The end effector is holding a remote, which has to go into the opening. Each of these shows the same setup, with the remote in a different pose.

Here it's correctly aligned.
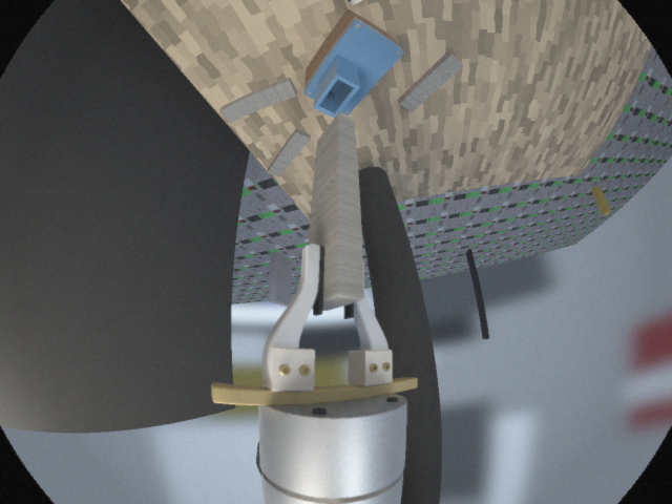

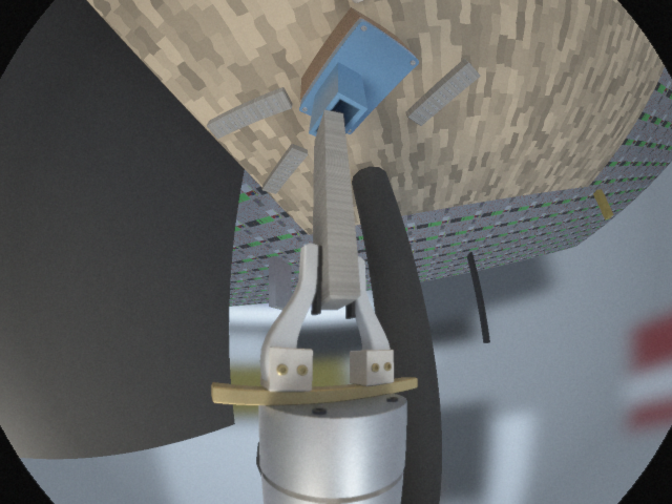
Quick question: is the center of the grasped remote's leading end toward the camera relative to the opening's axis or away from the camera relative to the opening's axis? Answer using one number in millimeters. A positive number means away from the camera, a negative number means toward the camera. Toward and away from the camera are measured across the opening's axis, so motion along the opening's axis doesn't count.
5.2
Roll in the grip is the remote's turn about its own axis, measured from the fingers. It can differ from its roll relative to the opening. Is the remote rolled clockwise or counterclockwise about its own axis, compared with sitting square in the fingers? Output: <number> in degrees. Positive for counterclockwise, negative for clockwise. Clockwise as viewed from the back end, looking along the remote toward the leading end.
15
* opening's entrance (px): (336, 121)

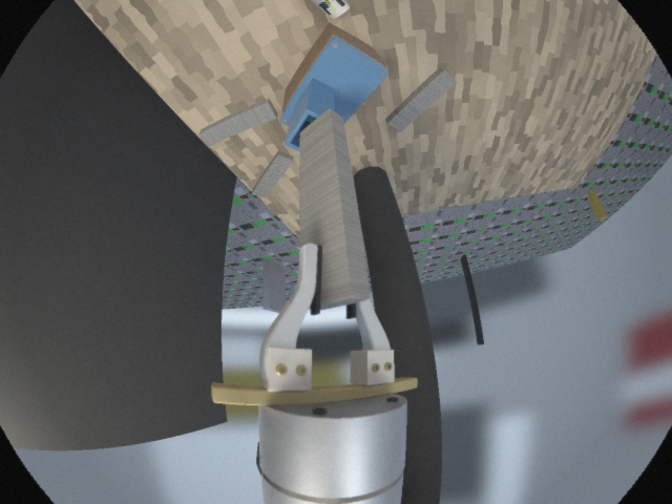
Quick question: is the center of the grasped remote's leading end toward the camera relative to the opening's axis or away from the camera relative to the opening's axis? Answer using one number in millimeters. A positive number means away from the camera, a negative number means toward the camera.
-19.7
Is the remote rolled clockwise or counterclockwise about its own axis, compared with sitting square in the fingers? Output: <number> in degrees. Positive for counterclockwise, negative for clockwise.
-15
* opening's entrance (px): (307, 134)

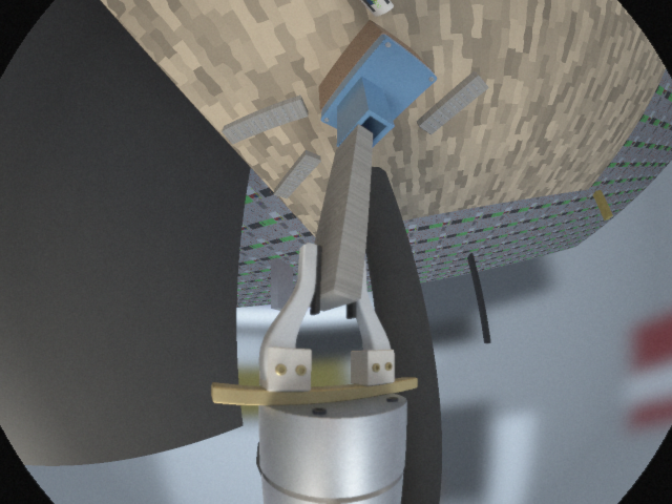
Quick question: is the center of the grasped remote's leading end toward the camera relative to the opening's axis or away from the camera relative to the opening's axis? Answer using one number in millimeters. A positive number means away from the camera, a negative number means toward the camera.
2.4
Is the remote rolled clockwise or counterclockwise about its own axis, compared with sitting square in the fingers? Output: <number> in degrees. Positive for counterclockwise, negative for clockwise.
0
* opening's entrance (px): (364, 136)

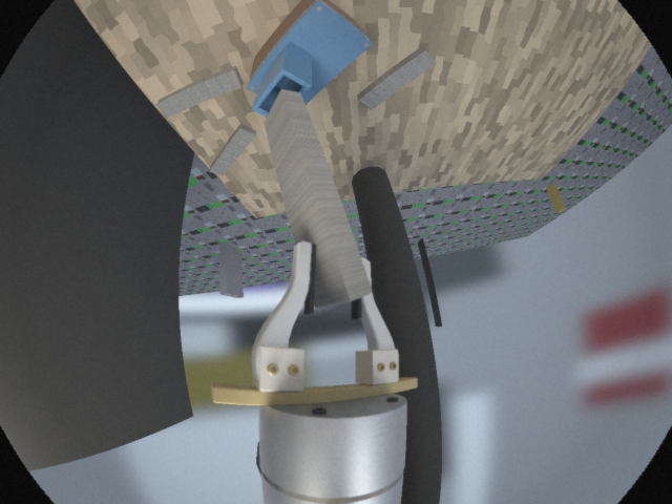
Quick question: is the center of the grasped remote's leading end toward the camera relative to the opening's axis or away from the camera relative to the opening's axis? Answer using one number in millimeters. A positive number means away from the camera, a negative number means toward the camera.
-3.6
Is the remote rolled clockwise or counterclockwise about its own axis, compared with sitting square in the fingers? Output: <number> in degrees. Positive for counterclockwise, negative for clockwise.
-1
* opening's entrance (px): (279, 97)
